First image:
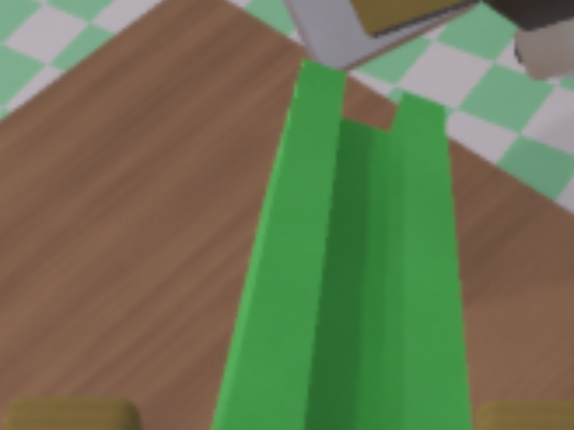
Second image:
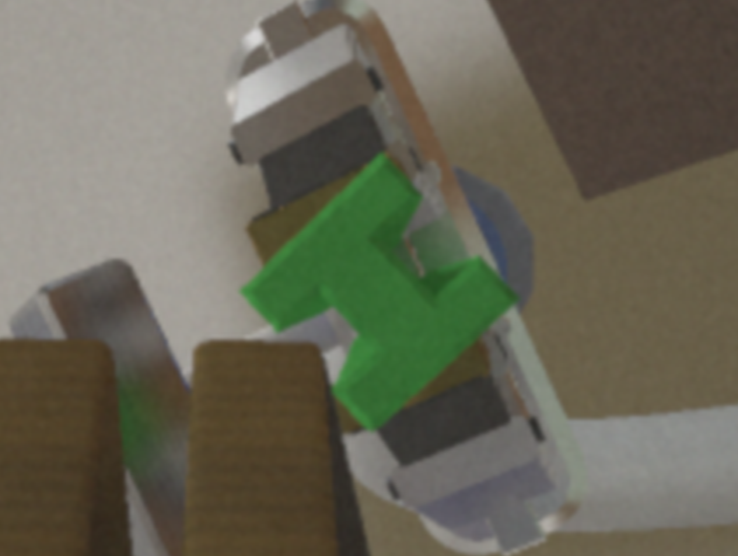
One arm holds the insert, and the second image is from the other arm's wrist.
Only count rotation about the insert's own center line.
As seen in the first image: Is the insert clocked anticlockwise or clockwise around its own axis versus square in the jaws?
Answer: clockwise

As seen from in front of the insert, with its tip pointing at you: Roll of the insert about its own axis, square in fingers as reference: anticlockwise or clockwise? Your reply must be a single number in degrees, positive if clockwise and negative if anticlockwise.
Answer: -18.0

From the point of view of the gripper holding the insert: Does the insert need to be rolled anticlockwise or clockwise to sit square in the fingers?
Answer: anticlockwise

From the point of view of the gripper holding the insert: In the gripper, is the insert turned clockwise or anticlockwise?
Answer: clockwise
